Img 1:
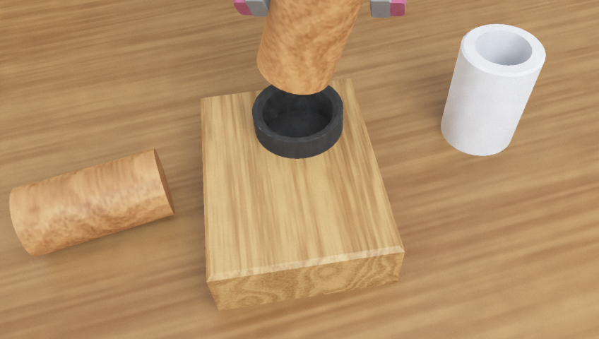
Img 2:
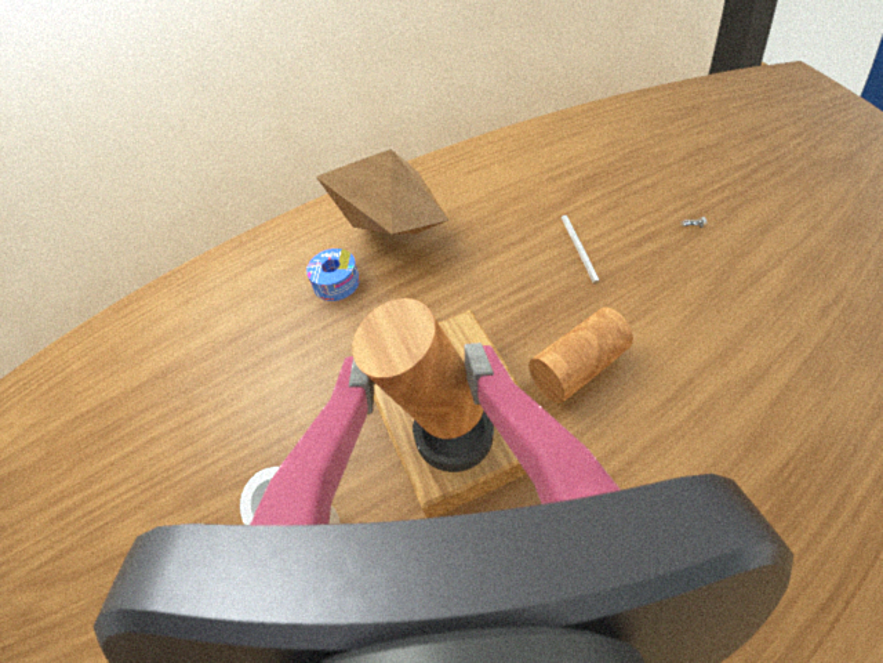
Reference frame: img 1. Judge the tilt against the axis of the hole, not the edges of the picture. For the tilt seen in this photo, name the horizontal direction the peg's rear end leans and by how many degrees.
Right, 16°
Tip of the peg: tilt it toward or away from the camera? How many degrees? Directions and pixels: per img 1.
Toward, 3°
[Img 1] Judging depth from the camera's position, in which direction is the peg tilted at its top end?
Toward the camera's position
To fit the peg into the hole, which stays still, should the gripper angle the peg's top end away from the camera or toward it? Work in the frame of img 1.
Angle the top end 3 degrees away from the camera.
